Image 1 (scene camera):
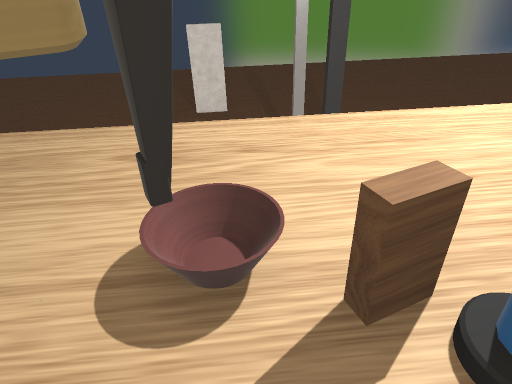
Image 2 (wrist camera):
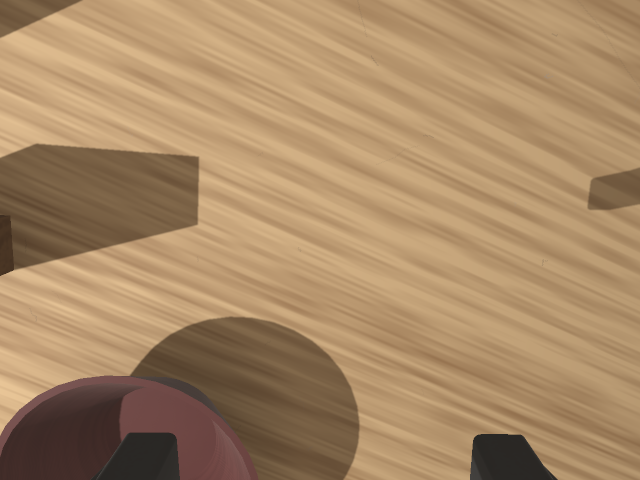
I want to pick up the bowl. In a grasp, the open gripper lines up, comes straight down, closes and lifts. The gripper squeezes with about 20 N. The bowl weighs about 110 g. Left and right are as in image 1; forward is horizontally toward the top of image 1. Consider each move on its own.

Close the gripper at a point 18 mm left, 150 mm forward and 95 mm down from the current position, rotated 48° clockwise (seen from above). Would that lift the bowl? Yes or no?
No

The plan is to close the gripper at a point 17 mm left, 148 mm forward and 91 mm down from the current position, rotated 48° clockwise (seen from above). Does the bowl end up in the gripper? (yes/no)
no

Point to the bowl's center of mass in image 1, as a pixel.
(215, 243)

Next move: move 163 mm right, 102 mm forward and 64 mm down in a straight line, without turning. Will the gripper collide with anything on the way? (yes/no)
yes

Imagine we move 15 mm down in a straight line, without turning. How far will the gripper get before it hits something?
All the way

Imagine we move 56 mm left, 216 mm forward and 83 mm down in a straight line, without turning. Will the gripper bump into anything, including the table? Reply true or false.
false
